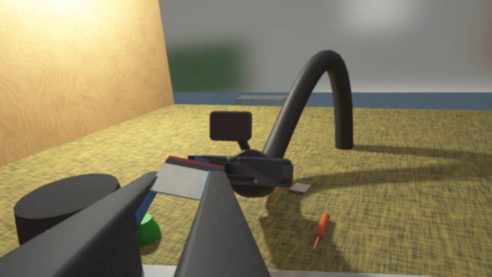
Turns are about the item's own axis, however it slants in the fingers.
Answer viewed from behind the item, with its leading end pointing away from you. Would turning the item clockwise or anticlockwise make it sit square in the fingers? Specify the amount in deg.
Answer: 12° anticlockwise
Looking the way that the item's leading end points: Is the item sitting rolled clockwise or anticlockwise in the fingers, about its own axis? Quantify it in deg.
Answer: 12° clockwise
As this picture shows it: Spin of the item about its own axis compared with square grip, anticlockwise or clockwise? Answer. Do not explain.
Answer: Clockwise
